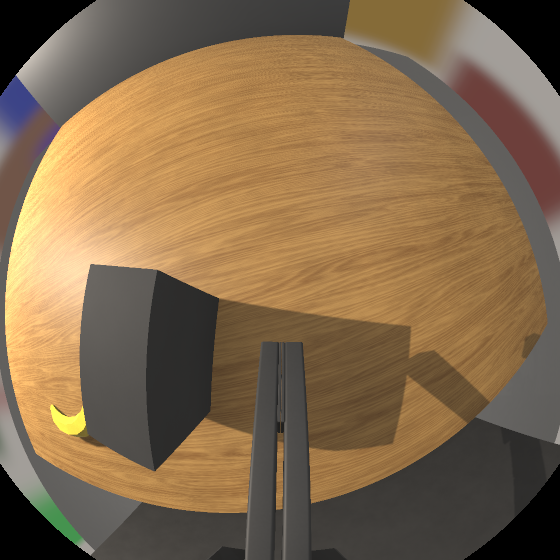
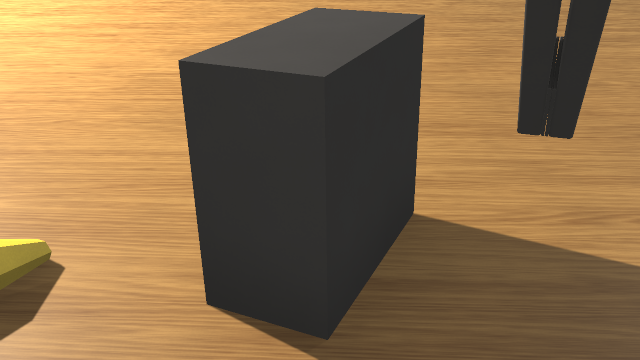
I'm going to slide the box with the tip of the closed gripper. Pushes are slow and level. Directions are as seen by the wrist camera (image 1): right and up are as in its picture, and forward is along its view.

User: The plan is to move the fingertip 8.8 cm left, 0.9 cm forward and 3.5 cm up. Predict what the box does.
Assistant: It slides, and turns counterclockwise by about 25° (seen from above).

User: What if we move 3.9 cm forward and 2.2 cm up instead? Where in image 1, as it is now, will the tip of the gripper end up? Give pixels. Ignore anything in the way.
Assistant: (281, 299)

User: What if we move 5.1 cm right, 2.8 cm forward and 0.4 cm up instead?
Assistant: (362, 327)
